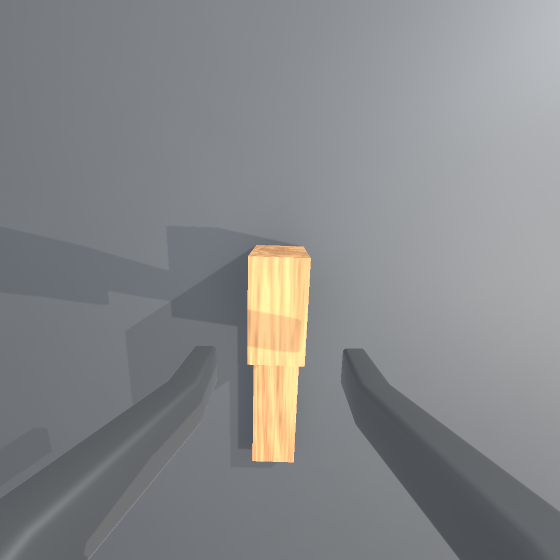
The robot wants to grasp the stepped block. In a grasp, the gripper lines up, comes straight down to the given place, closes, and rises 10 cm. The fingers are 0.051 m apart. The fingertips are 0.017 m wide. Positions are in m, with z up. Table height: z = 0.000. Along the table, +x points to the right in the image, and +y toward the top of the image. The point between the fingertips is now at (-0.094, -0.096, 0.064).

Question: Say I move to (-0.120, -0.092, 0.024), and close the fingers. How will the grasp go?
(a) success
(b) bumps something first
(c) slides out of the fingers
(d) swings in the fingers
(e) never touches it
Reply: b

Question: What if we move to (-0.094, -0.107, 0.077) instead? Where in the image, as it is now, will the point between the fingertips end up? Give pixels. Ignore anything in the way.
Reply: (278, 413)

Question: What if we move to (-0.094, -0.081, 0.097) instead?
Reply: (278, 383)

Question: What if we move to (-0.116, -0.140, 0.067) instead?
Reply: (226, 461)

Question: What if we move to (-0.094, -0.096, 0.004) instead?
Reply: (280, 314)
